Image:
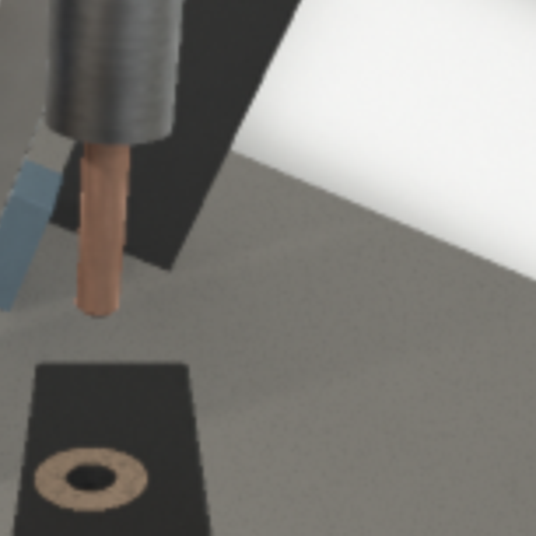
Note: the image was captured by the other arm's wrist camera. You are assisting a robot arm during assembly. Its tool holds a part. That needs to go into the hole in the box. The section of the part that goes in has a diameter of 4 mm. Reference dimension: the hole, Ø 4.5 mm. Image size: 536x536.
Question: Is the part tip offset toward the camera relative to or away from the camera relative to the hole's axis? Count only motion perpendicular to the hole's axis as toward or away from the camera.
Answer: Away

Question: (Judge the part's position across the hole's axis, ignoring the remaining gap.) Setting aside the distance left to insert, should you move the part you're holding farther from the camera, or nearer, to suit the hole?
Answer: Nearer

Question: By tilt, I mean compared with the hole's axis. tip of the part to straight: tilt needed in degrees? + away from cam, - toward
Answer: -4.0°

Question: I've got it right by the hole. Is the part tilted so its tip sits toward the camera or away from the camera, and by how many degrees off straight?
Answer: Tip away from the camera, 4.0°

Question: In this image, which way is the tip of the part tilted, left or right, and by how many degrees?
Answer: Left, 3.3 degrees
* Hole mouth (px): (90, 477)
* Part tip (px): (97, 310)
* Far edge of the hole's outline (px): (90, 463)
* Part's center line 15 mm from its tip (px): (106, 156)
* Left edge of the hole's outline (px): (64, 478)
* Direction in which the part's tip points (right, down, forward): [-0.06, 0.90, 0.44]
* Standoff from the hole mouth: 10.6 mm
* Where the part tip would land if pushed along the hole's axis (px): (97, 410)
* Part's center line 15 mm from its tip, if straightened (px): (96, 152)
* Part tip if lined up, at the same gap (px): (89, 367)
